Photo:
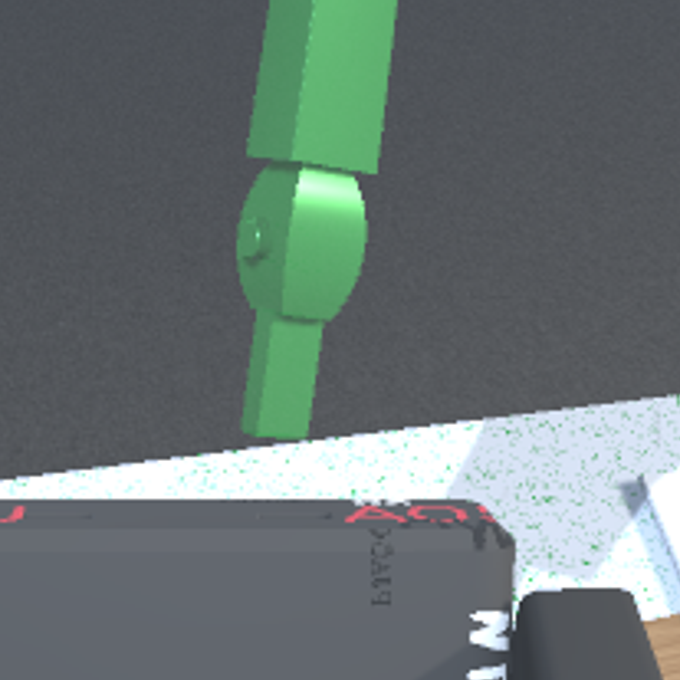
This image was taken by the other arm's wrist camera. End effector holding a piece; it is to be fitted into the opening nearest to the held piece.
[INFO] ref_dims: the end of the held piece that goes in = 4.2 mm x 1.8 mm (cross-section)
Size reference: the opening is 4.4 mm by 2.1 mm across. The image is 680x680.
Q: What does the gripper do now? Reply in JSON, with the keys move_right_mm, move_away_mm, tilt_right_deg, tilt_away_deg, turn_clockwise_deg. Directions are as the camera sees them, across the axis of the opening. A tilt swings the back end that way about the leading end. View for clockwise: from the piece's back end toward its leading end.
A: {"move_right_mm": 1.4, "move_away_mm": -3.5, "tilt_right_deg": -8, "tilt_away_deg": -2, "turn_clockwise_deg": 33}

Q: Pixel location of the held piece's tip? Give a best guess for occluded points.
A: (273, 435)

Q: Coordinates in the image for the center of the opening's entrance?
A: (294, 515)

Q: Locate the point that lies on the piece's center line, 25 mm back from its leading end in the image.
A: (325, 59)

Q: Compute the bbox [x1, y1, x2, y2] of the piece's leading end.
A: [240, 431, 306, 439]

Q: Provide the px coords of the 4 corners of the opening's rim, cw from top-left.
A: (259, 512), (327, 512), (330, 518), (261, 518)

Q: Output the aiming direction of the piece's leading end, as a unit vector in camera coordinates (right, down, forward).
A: [-0.13, 0.98, 0.15]

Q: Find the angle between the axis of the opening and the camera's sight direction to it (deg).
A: 79°

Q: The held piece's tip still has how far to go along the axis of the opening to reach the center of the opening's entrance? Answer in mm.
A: 5 mm

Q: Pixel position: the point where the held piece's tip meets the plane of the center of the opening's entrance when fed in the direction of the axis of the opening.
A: (272, 504)

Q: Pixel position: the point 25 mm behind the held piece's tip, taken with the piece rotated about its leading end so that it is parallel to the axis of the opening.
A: (275, 54)

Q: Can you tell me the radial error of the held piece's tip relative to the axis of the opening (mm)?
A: 4 mm
